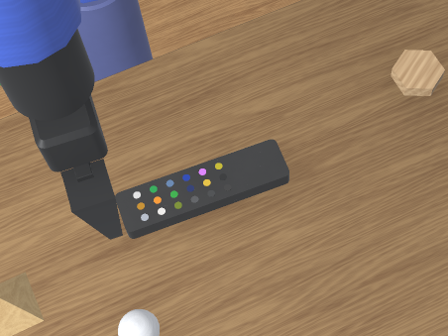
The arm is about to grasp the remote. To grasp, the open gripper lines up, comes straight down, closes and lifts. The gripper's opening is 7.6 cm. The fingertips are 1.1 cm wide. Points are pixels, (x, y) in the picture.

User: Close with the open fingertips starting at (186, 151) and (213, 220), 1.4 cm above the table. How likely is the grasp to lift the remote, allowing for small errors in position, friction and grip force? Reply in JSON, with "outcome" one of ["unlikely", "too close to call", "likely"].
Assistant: {"outcome": "too close to call"}
